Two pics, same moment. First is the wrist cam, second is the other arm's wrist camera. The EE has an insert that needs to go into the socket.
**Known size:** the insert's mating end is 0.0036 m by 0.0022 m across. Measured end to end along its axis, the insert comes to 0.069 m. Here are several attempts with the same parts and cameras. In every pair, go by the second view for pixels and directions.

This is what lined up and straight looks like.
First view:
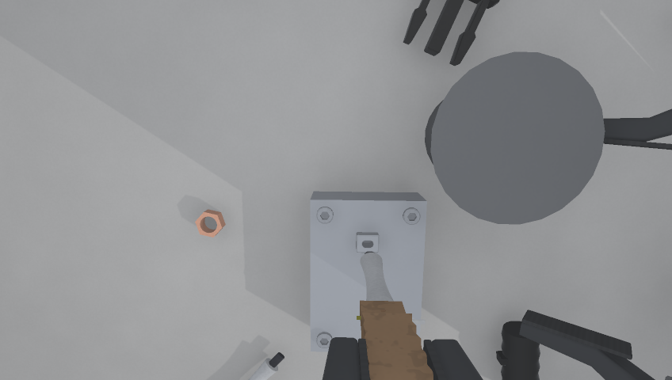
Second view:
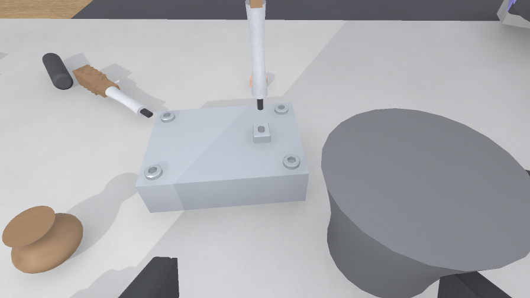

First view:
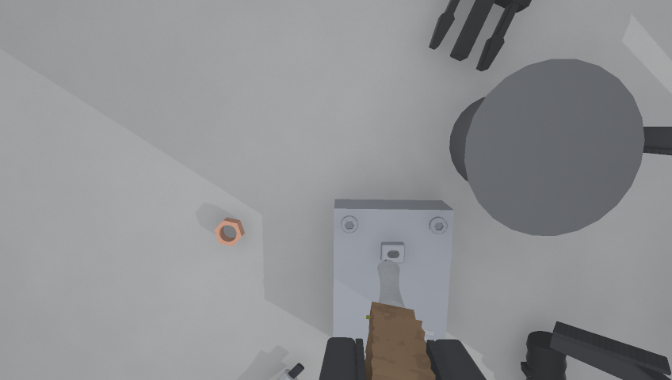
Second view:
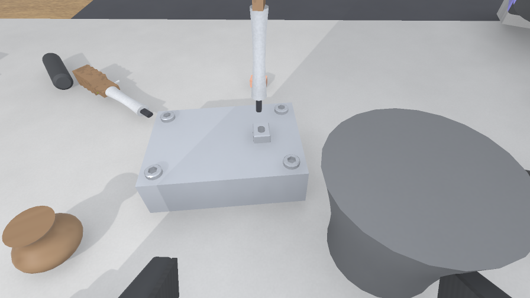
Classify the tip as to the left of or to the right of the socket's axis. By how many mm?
0.6 mm left
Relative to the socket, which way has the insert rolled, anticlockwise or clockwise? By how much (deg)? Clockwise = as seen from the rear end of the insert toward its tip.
8° clockwise
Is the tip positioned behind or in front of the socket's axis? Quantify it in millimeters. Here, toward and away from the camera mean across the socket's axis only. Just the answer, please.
2.7 mm behind
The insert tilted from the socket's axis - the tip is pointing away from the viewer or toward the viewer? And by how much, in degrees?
6° toward
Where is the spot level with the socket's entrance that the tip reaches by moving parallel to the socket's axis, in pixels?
(259, 124)
